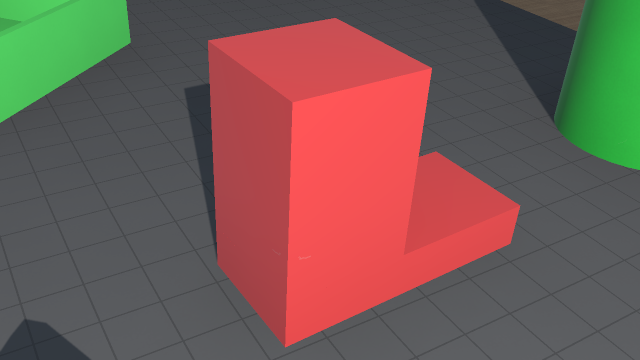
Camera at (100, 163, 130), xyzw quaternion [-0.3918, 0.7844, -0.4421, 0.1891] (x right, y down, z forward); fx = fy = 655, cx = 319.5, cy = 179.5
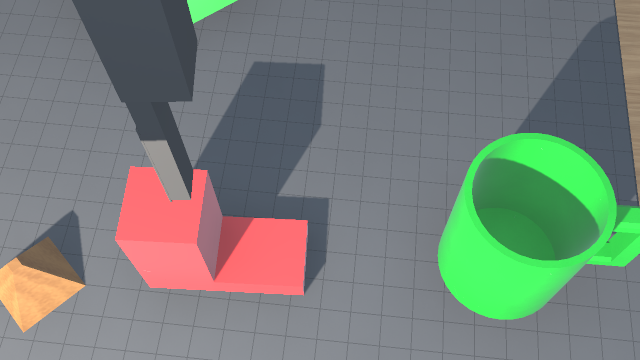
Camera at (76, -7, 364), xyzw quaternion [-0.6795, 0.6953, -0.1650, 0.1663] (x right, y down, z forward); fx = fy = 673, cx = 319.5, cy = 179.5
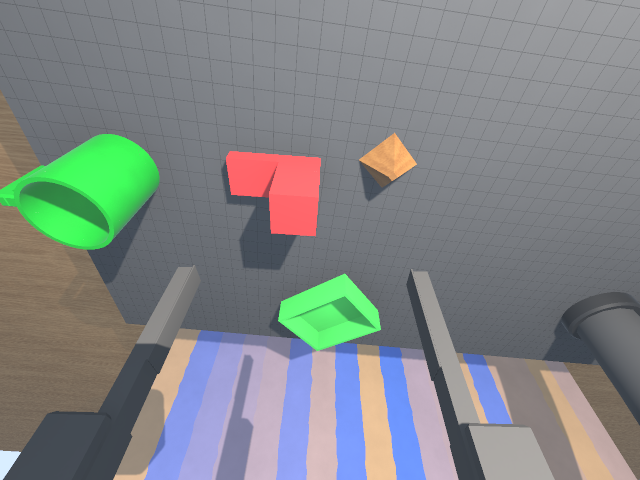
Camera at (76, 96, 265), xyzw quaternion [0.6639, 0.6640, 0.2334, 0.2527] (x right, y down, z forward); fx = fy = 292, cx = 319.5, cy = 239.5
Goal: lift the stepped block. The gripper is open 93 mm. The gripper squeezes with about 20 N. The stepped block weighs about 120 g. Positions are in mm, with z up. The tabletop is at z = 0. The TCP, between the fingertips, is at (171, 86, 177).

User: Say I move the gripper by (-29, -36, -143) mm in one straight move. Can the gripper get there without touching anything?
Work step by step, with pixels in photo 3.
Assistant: Path of the gripper's tip: (302, 274) to (266, 107)
Height above the table: 177 mm to 34 mm
Nothing is in the way.
Answer: Yes

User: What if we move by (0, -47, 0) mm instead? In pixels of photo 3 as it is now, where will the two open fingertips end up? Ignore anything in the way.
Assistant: (94, 271) and (301, 275)

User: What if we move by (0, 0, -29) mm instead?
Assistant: (217, 232) and (396, 235)
